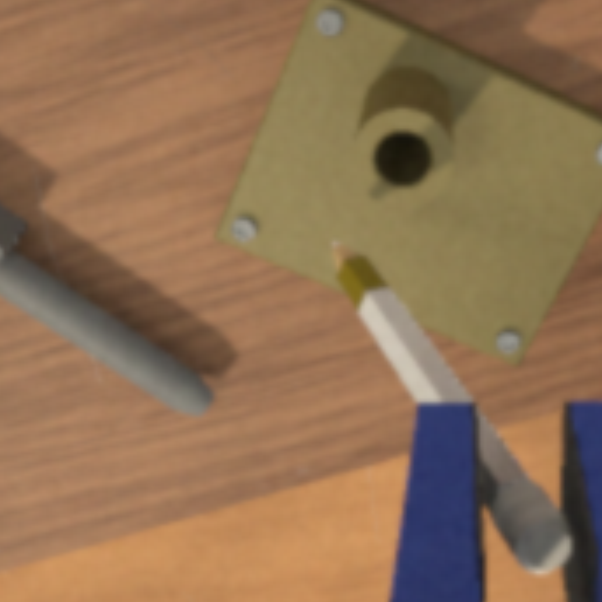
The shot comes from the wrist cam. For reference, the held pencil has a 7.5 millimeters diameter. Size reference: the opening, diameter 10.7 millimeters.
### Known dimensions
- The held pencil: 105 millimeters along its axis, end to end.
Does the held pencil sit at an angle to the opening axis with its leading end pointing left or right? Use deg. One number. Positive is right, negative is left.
-18
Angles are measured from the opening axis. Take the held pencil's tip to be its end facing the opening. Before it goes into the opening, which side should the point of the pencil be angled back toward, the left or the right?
It should be angled back toward the right.
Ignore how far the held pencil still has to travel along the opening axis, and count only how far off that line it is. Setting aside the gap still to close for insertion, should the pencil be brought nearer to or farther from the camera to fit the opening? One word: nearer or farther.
nearer
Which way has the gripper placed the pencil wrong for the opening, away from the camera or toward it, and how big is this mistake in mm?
Away from the camera, 16.3 mm.
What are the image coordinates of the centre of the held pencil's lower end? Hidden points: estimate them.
(335, 242)
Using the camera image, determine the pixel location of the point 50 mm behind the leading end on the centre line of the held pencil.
(411, 352)
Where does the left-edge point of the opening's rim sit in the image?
(374, 154)
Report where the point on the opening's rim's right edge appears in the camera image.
(431, 164)
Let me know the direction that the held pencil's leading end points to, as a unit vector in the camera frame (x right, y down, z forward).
[-0.31, -0.42, 0.85]
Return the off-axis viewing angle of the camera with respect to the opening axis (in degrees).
17°
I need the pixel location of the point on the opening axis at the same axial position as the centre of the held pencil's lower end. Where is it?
(401, 169)
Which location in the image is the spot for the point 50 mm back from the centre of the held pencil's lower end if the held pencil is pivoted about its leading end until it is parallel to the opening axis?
(308, 358)
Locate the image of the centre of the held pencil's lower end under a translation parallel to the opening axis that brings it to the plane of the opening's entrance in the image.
(337, 230)
